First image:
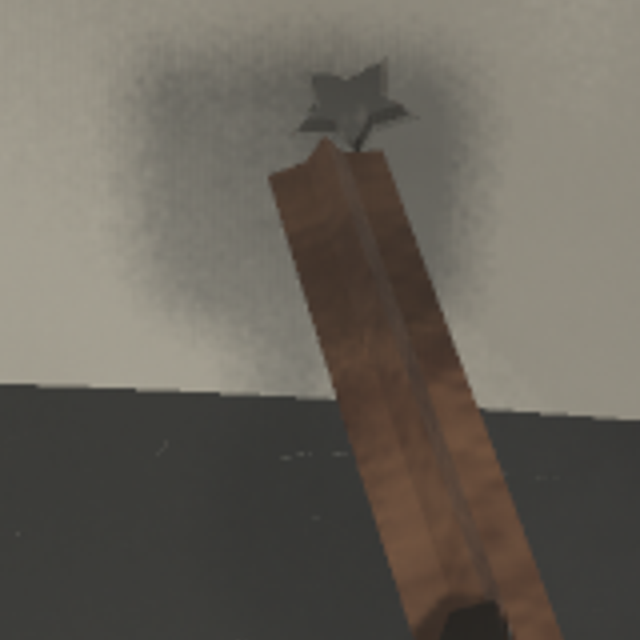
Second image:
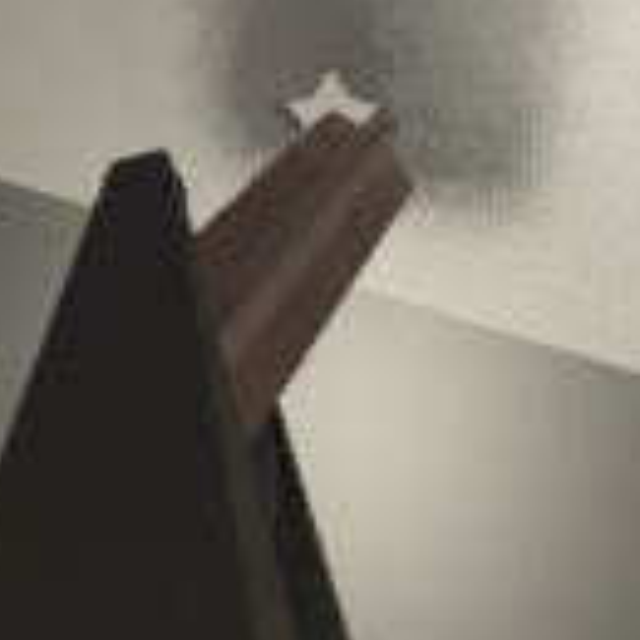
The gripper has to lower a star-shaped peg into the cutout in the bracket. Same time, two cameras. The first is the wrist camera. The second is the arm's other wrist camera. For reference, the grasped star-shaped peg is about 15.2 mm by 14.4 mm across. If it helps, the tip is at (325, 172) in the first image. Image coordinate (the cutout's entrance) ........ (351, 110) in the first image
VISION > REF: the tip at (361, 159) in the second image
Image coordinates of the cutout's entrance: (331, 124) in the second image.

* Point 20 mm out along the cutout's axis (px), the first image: (365, 198)
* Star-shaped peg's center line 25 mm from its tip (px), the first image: (378, 329)
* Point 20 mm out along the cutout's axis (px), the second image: (324, 194)
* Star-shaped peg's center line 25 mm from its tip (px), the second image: (324, 203)
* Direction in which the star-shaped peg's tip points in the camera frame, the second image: [0.26, -0.20, 0.94]
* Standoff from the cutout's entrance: 12 mm
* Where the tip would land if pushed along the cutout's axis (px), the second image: (364, 119)
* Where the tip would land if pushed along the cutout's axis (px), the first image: (318, 121)
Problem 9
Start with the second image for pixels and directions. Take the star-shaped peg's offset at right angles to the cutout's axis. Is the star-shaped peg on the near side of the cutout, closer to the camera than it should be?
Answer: Yes
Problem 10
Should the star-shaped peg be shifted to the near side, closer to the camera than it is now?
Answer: No
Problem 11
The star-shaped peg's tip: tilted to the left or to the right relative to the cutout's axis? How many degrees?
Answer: Right, 9°
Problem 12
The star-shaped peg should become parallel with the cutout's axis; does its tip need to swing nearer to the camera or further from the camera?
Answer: Nearer
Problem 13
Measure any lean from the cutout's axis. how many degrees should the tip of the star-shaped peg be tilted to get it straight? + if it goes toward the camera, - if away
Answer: +15°
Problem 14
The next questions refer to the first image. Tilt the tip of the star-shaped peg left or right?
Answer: Right
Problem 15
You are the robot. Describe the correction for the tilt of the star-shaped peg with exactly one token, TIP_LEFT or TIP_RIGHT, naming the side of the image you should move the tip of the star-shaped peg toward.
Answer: TIP_RIGHT
